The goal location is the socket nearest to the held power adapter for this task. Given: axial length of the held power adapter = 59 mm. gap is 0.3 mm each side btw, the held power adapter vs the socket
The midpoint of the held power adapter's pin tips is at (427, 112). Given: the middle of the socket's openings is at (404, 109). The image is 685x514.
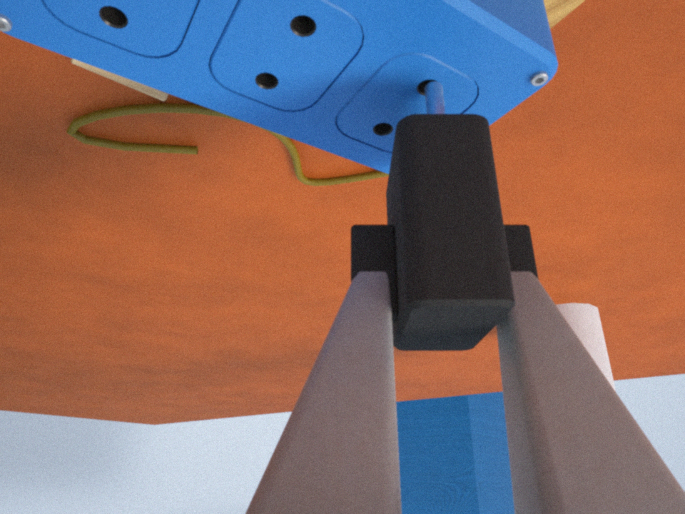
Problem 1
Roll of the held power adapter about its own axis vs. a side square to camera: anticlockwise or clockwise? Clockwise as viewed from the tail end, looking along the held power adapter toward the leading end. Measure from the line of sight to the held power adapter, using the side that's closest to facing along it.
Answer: clockwise
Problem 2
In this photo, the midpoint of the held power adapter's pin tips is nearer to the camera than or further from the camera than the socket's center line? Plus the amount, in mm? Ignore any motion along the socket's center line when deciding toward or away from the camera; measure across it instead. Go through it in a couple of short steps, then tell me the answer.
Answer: Leading end at (427, 112), socket at (404, 109)
Gap along the axis ≈ 0.1 mm
Pushed straight in, it lands at (427, 111)
Its miss has a component of 4.8 px further from the camera
Scale that way ≈ 2.53 px/mm
Offset = 4.8 / 2.53 = 1.9 mm
Final answer: further, 1.9 mm
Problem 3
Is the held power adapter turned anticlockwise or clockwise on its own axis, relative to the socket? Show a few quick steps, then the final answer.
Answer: Across its leading end, its midline runs from (419, 112) to (435, 112)
Matched to the socket, that would run from (421, 109) to (433, 115)
So it's rolled about 32° anticlockwise
Final answer: anticlockwise
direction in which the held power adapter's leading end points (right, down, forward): [0.00, -0.91, 0.41]
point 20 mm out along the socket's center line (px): (408, 174)
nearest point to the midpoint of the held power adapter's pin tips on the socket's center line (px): (404, 110)
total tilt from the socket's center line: 0°
